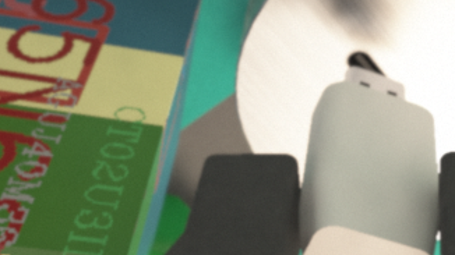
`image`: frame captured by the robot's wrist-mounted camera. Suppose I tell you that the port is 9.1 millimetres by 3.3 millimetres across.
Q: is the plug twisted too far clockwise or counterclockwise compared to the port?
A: counterclockwise

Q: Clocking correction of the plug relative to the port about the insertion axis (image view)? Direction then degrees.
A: CW 35.2 deg

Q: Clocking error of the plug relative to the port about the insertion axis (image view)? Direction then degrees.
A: CCW 35.2 deg

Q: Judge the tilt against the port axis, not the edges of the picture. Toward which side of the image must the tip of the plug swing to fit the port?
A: Left

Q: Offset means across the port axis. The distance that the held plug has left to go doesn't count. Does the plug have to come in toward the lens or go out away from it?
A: out

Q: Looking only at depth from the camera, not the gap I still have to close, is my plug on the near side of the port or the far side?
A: It's on the near side.

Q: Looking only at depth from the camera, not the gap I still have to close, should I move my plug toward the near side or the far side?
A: Toward the far side.

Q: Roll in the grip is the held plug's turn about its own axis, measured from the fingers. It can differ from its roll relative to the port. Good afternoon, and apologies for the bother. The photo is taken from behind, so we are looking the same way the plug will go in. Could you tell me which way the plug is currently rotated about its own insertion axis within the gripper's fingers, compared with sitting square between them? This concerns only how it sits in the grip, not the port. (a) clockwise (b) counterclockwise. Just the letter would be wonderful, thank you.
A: a

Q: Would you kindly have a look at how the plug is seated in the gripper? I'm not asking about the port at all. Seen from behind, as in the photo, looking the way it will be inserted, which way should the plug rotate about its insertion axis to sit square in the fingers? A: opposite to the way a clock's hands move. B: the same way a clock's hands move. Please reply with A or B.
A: A

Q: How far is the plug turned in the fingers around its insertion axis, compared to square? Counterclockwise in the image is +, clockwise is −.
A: -23.7°
